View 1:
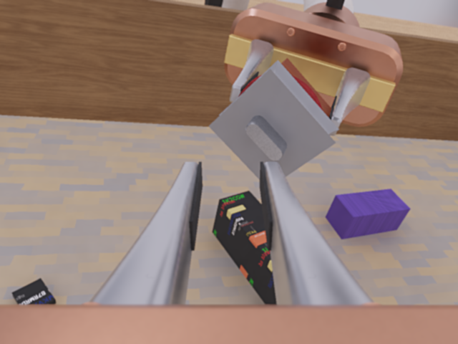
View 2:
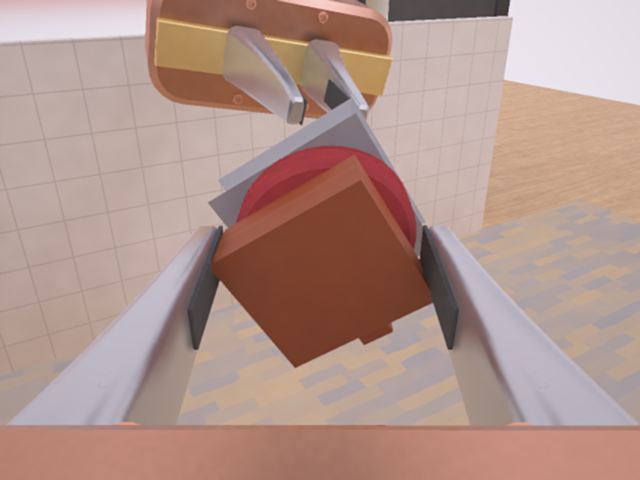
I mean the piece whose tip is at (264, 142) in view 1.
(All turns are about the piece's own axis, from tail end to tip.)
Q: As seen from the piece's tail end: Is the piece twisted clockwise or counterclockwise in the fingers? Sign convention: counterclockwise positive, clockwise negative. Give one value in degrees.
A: 32
